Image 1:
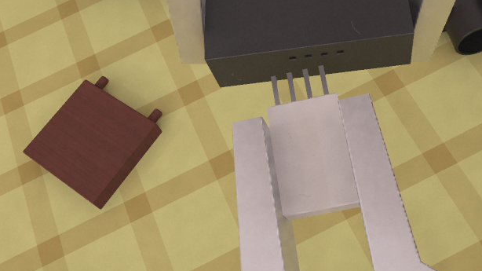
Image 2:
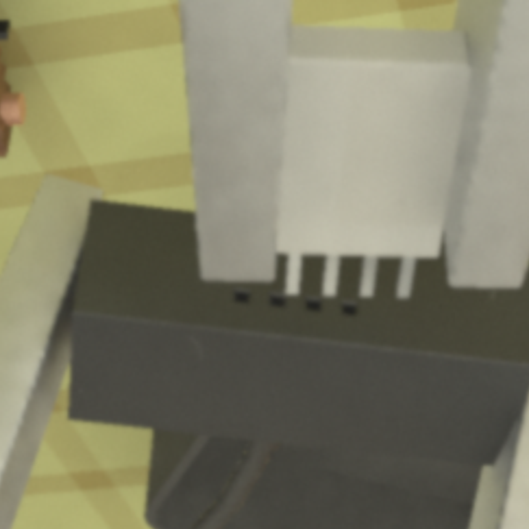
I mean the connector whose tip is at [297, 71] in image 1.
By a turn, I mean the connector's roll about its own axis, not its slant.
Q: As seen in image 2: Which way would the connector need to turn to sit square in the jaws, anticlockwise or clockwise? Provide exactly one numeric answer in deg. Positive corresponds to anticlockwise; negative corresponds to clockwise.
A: 0
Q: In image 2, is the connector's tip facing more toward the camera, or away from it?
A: away
